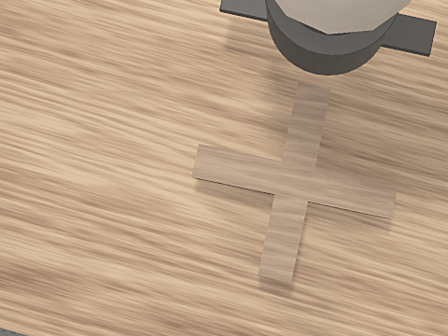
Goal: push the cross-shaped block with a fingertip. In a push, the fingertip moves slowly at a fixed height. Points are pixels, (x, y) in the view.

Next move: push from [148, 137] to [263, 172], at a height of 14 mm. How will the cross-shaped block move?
It slides along with almost no turn.
